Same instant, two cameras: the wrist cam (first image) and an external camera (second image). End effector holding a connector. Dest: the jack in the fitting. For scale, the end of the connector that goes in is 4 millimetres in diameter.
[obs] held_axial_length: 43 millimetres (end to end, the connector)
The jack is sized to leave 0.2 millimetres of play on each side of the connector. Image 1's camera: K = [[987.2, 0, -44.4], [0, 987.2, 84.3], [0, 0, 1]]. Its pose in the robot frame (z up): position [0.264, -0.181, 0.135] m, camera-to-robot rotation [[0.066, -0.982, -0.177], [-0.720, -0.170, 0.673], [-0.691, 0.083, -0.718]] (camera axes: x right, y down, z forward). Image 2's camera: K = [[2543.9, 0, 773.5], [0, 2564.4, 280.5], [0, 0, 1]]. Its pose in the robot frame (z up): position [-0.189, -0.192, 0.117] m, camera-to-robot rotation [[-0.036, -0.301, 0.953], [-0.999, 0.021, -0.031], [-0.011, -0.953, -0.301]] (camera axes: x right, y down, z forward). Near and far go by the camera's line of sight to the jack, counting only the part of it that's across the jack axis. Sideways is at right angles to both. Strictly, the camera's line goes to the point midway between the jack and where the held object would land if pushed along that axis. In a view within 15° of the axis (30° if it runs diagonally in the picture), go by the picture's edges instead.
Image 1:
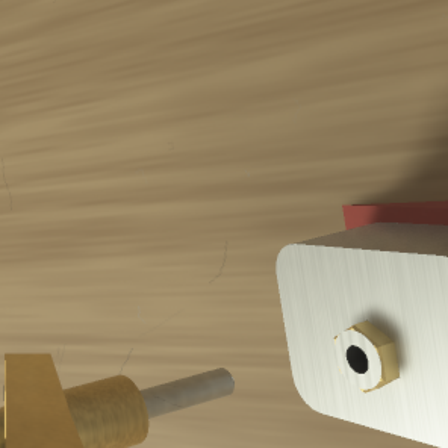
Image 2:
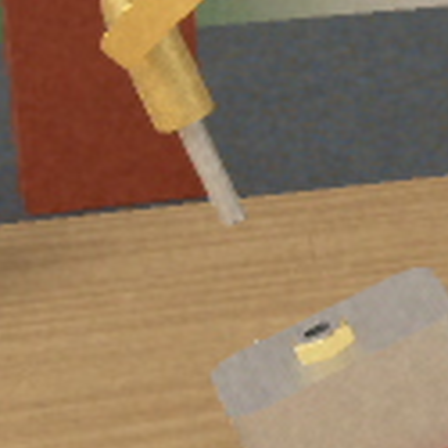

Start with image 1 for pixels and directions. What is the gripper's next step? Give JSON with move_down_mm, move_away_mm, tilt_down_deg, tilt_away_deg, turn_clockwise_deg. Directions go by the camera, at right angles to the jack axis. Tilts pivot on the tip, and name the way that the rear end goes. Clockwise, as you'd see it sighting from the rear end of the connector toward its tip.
{"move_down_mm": 2.8, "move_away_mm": -3.1, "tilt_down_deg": 1, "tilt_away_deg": 1, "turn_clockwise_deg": 0}
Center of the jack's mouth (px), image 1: x=357, y=359
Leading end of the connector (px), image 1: x=228, y=380
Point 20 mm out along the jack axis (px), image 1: x=257, y=392
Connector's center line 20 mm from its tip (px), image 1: x=116, y=412
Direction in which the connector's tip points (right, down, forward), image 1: [0.90, -0.09, 0.43]
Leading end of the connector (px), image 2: x=235, y=220
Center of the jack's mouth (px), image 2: x=317, y=330
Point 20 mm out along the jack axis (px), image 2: x=264, y=221
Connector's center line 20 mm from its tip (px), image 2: x=180, y=106
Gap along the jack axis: 21.8 mm
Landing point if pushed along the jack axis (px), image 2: x=293, y=338
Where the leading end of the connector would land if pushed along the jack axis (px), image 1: x=336, y=346
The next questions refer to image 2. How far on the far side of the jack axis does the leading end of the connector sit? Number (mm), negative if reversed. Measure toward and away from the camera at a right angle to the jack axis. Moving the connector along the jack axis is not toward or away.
1.4
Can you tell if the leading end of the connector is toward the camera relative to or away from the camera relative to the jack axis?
Away
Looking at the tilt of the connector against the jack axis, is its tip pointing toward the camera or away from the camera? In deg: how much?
1.7° toward
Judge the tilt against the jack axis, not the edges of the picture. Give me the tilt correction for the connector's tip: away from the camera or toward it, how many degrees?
Away from the camera, 1.7°
